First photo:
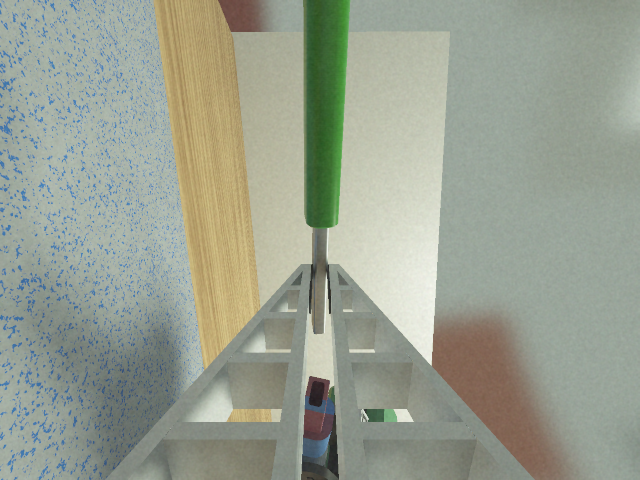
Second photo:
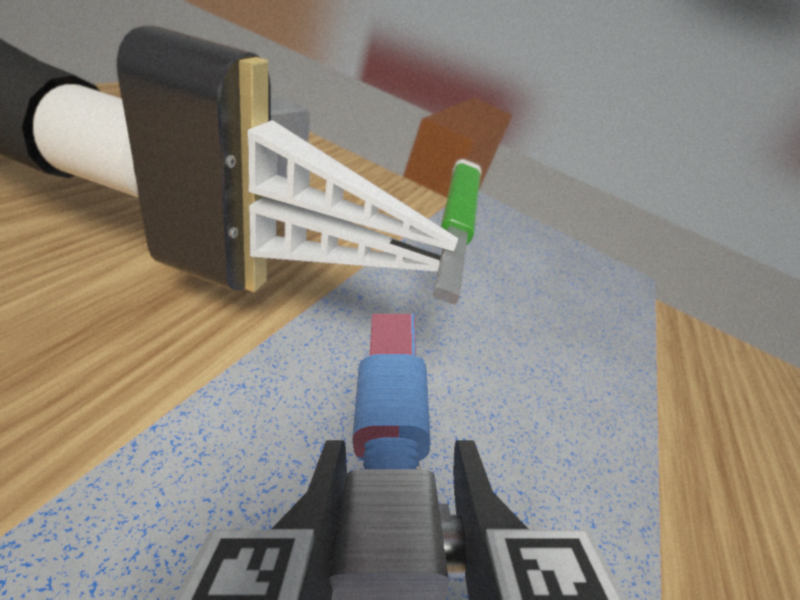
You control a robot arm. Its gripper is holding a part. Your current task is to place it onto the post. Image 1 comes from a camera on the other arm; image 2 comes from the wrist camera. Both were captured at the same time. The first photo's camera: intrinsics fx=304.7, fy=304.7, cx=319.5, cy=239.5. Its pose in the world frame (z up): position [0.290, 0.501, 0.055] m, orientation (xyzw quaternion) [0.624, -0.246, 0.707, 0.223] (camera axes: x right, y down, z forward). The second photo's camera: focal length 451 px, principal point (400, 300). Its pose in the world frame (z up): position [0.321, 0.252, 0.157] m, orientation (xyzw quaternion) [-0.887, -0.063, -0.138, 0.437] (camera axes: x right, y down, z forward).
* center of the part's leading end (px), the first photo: (316, 393)
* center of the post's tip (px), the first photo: (318, 325)
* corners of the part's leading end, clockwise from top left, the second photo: (371, 313), (414, 313), (414, 333), (373, 333)

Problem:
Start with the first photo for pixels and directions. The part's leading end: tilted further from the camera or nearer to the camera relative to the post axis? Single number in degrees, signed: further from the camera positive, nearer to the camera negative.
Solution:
-11
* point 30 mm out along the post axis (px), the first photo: (316, 372)
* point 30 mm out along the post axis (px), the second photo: (437, 349)
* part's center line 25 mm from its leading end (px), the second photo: (392, 382)
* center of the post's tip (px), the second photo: (446, 296)

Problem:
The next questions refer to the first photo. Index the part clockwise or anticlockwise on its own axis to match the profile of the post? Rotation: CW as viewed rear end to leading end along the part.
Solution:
clockwise
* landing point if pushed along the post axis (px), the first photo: (317, 355)
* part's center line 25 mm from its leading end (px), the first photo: (313, 417)
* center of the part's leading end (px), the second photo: (393, 323)
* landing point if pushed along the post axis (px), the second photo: (404, 285)

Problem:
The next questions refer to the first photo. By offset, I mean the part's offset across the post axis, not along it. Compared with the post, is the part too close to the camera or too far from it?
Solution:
Too close

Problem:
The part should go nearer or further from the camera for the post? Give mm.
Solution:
Further, 16.1 mm.

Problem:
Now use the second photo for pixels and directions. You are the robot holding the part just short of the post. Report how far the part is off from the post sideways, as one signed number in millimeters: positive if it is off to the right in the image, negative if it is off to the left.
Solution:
-16.1 mm

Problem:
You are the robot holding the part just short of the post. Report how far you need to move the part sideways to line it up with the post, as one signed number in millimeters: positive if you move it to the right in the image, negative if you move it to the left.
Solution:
+16.1 mm
